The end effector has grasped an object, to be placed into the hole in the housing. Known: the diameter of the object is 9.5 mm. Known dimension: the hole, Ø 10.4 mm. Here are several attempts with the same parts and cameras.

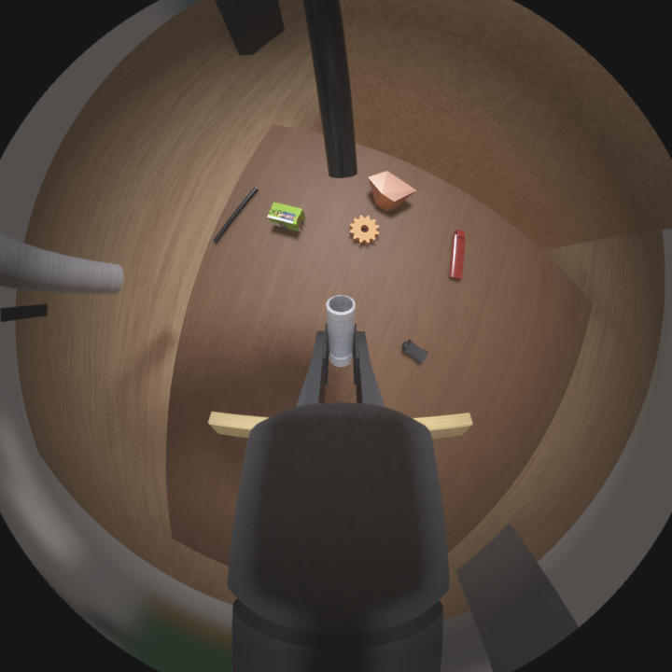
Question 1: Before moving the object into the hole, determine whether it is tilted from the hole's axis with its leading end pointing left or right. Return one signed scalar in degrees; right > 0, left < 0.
5

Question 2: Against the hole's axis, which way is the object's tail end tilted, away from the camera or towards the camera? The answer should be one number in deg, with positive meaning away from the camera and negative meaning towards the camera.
-7

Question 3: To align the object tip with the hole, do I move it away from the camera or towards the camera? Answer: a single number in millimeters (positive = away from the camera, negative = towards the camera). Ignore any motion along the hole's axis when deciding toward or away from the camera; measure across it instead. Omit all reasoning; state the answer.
-6

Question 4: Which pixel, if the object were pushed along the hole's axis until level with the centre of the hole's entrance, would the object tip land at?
(342, 294)

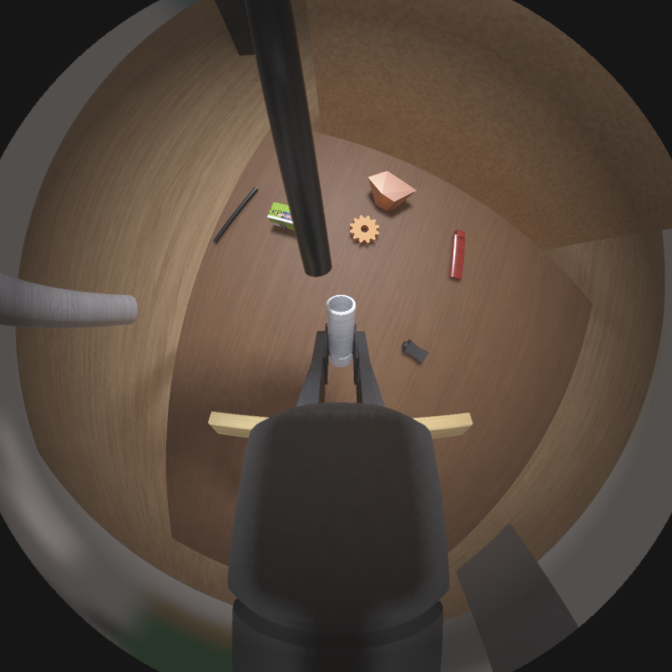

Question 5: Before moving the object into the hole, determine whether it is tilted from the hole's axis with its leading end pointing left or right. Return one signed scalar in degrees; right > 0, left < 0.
5

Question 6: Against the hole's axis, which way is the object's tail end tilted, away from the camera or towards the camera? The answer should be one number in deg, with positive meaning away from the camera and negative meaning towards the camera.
-6

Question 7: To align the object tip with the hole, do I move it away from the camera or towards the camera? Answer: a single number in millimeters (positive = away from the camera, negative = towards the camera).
8

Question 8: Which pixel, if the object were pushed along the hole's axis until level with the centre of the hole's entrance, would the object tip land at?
(322, 318)

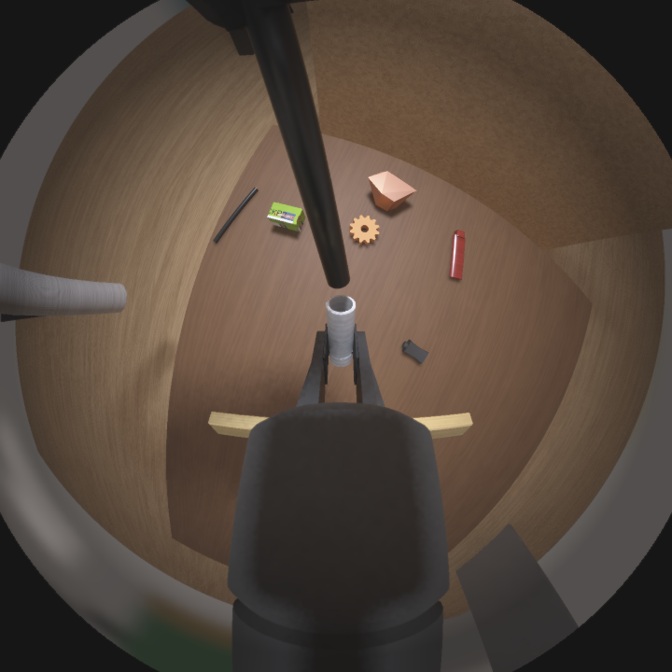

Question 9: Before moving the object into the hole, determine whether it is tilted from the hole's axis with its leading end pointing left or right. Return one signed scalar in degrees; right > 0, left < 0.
8

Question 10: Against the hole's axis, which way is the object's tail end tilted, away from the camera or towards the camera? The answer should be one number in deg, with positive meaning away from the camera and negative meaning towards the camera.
-14

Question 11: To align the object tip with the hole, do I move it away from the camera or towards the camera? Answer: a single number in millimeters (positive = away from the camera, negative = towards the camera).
-2

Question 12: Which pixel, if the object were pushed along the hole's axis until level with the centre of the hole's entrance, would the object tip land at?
(338, 300)
